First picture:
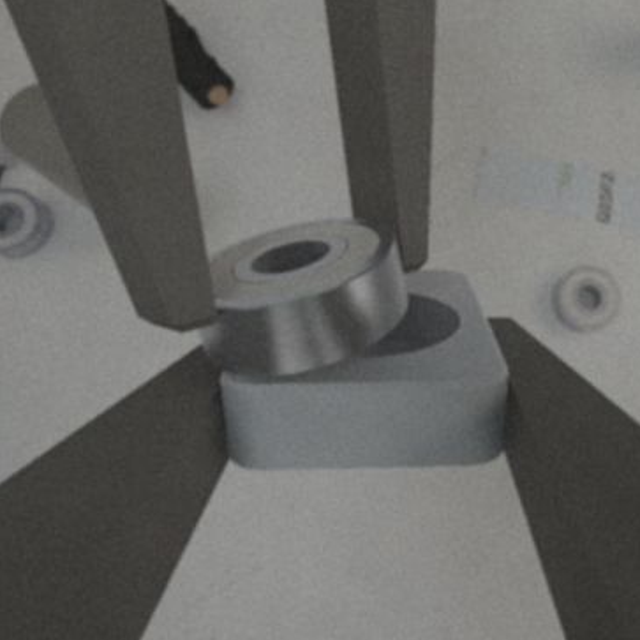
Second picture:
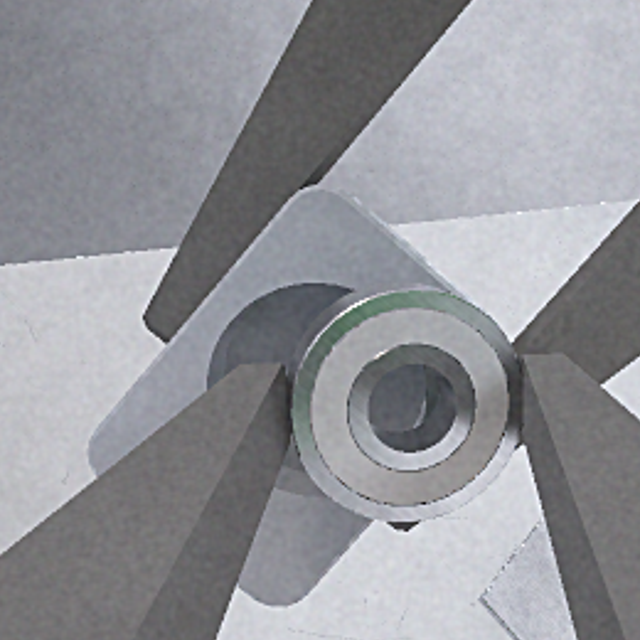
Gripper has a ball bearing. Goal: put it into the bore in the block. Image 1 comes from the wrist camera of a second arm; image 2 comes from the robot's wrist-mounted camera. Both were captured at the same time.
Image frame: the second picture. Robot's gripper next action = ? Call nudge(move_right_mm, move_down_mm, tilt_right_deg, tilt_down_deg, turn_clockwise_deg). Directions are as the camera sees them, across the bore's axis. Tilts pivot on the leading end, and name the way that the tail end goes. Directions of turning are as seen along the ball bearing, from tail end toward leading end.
nudge(-15.3, 0.9, -13, -1, 0)
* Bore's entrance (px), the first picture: x=366, y=319
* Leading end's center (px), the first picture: x=308, y=316
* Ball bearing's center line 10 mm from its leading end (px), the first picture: x=294, y=270
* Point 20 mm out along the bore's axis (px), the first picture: x=364, y=228
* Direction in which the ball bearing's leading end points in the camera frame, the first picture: [0.17, 0.89, 0.43]
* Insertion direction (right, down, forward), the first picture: [0.00, 0.95, 0.30]
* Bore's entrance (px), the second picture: x=317, y=391
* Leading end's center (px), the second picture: x=398, y=391
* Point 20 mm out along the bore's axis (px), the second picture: x=300, y=418
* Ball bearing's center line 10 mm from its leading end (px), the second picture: x=409, y=404
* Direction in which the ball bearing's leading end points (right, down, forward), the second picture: [-0.27, -0.16, 0.95]
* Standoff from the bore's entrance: 4.7 mm
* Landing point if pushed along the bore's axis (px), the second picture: x=399, y=386
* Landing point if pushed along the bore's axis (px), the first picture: x=309, y=338
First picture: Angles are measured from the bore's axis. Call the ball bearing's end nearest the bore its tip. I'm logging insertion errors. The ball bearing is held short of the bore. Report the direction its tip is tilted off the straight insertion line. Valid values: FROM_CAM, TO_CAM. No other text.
FROM_CAM
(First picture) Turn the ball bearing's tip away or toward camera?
toward
